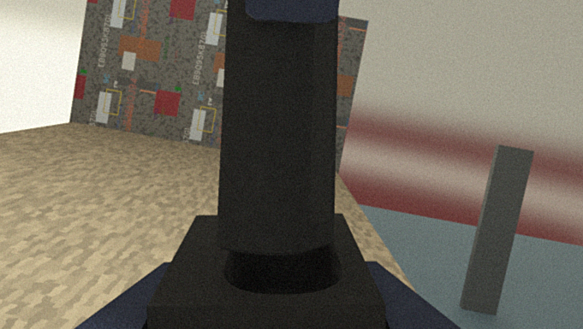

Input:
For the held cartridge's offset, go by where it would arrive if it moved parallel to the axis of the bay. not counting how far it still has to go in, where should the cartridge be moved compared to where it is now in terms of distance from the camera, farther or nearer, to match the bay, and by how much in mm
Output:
farther, 3.4 mm
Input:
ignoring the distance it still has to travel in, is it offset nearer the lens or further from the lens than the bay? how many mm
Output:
nearer the lens, 3.4 mm
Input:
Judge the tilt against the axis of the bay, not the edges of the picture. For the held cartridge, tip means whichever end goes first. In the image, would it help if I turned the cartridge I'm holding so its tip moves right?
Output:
Yes
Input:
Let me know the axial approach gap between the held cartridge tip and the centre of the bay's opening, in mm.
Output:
3.5
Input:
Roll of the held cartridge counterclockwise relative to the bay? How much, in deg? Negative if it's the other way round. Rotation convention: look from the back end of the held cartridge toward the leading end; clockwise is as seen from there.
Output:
-25
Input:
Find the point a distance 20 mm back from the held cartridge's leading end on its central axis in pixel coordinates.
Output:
[281, 144]
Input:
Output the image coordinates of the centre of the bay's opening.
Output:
[282, 254]
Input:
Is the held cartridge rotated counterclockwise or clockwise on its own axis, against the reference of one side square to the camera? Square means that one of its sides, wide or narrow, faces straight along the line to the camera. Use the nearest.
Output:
clockwise
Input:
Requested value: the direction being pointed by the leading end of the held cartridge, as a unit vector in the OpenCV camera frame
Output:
[-0.04, 0.99, -0.11]
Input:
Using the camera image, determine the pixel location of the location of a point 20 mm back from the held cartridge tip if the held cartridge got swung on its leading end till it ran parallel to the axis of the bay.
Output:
[276, 145]
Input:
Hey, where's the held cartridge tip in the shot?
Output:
[278, 244]
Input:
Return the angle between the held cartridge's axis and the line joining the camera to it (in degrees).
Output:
83
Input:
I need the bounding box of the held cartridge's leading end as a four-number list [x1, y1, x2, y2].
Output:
[219, 236, 331, 255]
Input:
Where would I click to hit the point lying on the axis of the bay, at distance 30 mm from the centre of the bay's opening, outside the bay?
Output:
[279, 110]
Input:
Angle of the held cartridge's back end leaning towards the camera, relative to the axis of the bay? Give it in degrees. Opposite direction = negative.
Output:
-13
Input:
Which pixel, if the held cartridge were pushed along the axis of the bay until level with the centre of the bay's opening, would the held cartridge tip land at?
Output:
[278, 261]
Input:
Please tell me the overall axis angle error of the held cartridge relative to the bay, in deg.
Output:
14
